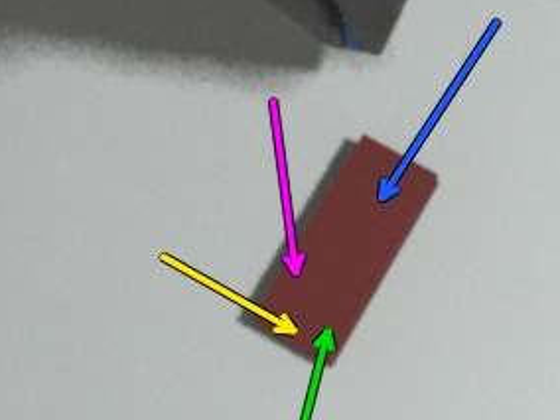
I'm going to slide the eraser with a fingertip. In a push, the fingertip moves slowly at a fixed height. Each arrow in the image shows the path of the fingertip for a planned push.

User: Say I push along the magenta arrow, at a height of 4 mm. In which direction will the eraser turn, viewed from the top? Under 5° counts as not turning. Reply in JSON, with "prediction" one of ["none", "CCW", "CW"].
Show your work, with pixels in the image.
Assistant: The push goes from [273, 101] to [295, 272].
In the image, it goes mostly down.
The center of mass is at [347, 250].
The push's line passes left of the center of mass.
Pushing down, left of the center of mass, turns it counterclockwise.
Answer: {"prediction": "CCW"}
